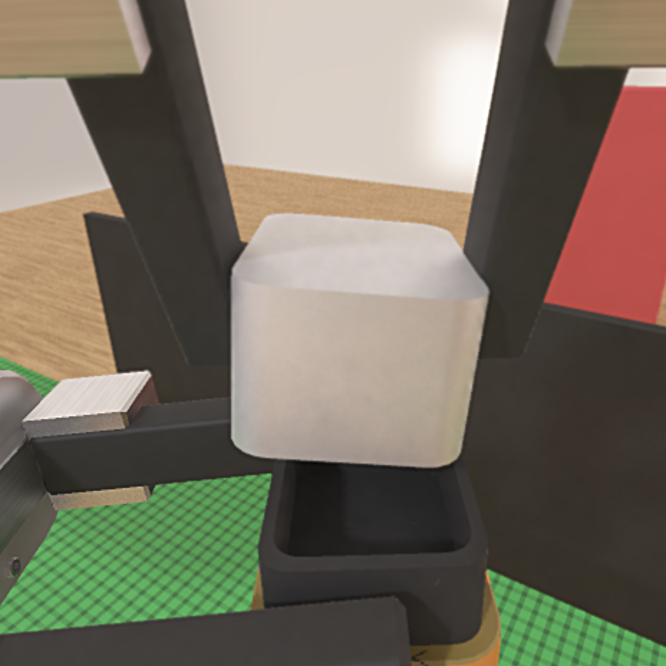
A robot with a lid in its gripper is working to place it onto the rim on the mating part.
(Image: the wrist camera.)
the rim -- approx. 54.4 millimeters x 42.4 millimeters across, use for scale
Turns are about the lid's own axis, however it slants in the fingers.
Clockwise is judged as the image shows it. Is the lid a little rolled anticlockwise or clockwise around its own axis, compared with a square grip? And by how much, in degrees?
0°
